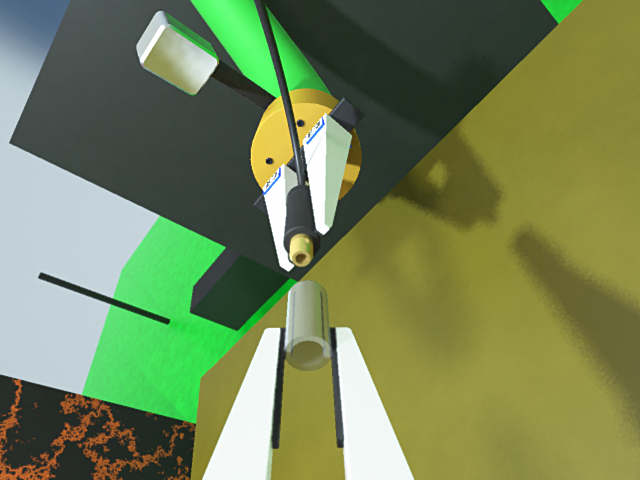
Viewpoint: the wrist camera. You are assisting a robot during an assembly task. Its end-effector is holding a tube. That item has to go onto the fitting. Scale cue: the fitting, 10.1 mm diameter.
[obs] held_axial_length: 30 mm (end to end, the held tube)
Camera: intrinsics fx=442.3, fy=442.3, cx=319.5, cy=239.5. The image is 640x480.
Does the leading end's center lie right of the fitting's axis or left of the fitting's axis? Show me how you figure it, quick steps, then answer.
Leading end at (307, 296), fitting at (301, 258)
Gap along the axis ≈ 27.1 mm
Pushed straight on, it lands at (307, 258)
Its miss has a component of 6.6 px right
Scale that way ≈ 2.37 px/mm
Offset = 6.6 / 2.37 = 2.8 mm
So: right

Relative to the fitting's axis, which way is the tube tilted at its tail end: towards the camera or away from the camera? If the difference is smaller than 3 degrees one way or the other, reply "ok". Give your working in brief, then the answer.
If it were straight, the tube would be seen about 36° from end-on
It's seen about 36° from end-on
Its tail end leans 36 - 36 = 0°
So: ok
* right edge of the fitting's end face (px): (310, 258)
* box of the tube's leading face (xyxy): [288, 279, 327, 312]
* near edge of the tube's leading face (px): (308, 279)
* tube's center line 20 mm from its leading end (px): (307, 332)
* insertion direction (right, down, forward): [-0.02, -0.48, 0.88]
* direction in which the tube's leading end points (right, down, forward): [-0.02, -0.48, 0.88]
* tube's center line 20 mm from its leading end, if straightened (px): (307, 332)
